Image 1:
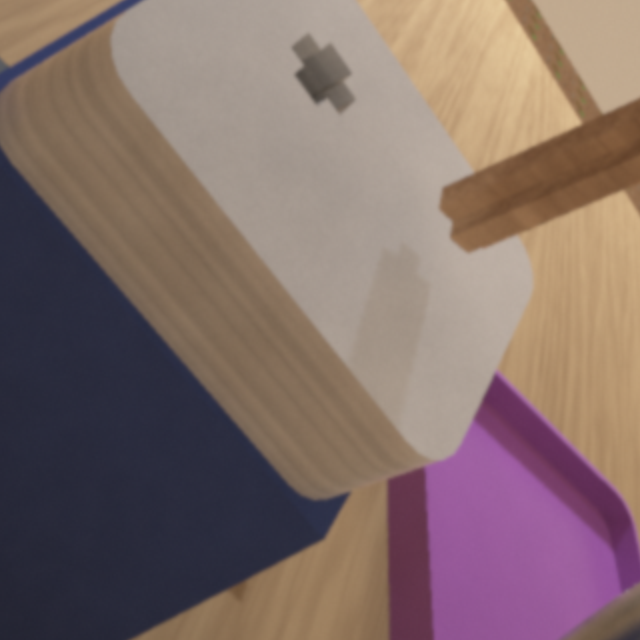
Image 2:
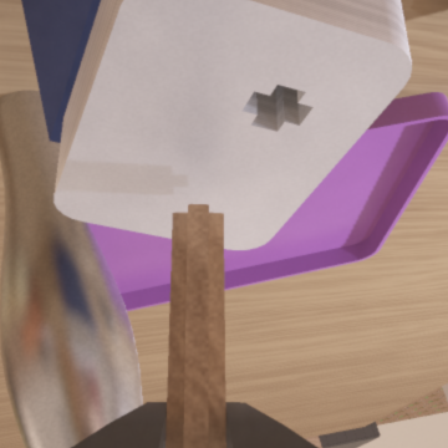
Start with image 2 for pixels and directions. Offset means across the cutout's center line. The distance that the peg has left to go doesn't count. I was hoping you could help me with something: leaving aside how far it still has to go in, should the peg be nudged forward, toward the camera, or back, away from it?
forward

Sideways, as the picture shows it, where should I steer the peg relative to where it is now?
Further right

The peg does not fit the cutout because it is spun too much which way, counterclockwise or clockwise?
counterclockwise
